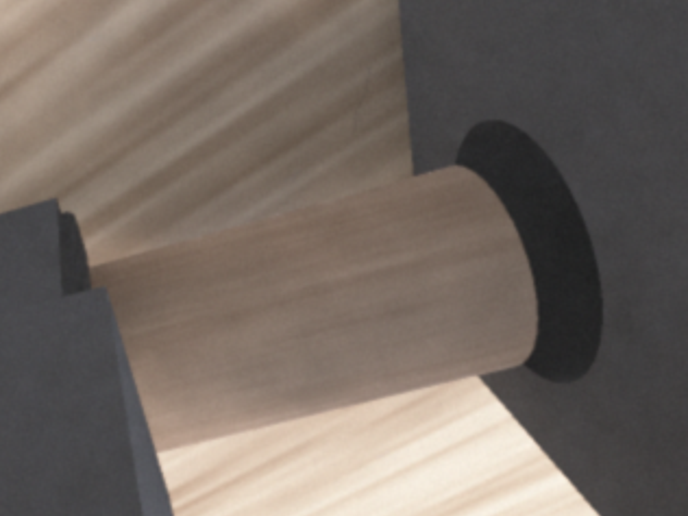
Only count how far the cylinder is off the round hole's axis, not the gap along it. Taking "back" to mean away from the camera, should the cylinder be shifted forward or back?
forward
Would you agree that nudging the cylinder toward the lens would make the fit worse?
No
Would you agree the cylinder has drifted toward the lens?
No
